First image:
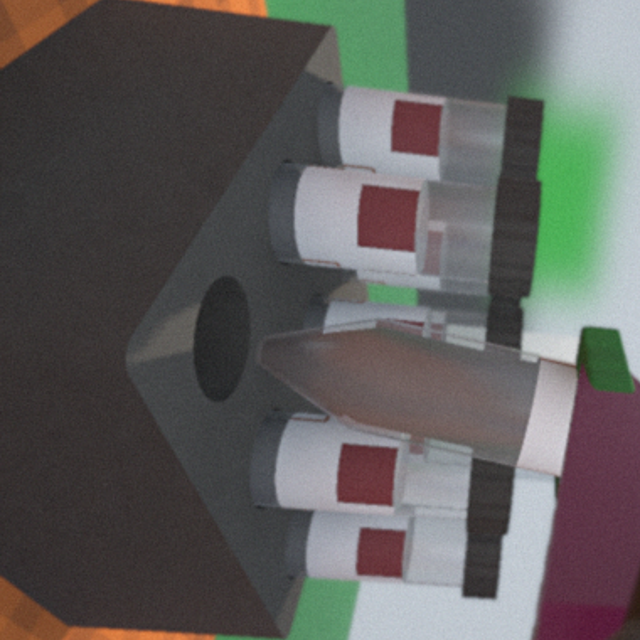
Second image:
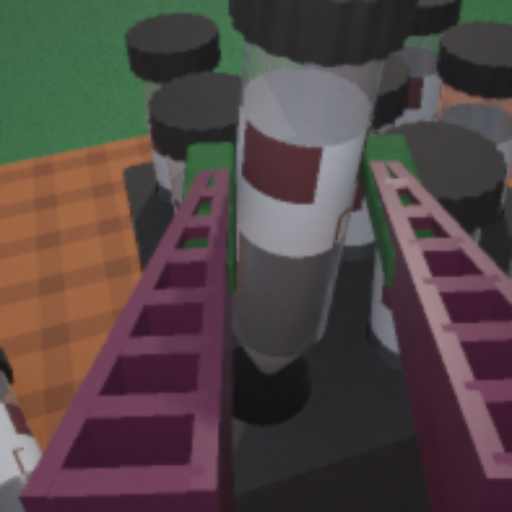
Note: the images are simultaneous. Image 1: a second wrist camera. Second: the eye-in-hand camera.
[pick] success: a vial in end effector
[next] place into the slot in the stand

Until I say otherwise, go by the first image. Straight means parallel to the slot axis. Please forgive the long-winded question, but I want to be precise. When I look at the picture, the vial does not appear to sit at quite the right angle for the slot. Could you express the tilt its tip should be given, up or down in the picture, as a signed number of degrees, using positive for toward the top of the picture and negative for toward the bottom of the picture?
-7.6°
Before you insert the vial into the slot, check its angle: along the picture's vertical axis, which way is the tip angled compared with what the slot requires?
Up
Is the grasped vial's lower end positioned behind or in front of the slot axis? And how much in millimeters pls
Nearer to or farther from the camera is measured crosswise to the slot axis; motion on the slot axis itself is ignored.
Behind, 1 mm
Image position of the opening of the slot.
(224, 339)
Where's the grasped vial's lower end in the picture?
(262, 350)
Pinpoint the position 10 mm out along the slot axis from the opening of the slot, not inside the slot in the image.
(273, 343)
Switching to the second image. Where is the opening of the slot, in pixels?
(263, 380)
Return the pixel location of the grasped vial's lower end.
(268, 363)
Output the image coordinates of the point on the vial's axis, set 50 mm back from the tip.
(287, 237)
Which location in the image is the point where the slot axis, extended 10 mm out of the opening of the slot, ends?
(262, 357)
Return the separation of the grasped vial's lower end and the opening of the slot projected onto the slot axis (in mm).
8 mm
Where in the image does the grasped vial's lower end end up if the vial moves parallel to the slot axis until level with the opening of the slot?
(269, 381)
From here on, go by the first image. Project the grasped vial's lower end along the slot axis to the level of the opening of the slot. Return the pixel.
(225, 346)
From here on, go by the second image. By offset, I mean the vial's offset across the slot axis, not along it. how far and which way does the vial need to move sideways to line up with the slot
2 mm left
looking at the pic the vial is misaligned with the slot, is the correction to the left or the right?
to the left
